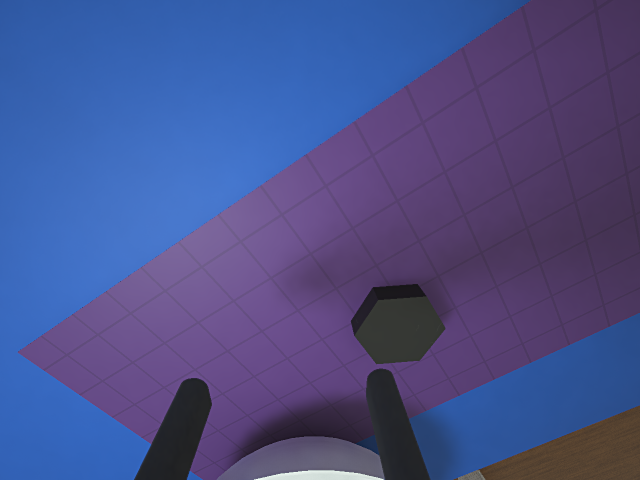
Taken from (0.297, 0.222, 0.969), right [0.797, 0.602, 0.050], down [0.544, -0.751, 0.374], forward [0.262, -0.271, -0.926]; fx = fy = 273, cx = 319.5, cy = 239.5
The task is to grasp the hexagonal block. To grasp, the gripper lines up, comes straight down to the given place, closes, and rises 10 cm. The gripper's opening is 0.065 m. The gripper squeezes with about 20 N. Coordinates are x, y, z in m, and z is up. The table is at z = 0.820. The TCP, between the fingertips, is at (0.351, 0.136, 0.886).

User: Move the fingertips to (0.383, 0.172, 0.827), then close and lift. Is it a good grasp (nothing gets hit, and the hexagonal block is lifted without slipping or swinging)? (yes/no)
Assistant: no

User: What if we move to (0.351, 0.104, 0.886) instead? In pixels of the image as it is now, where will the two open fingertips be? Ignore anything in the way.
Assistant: (176, 435) and (321, 426)

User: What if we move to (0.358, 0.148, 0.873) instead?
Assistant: (248, 359) and (389, 352)
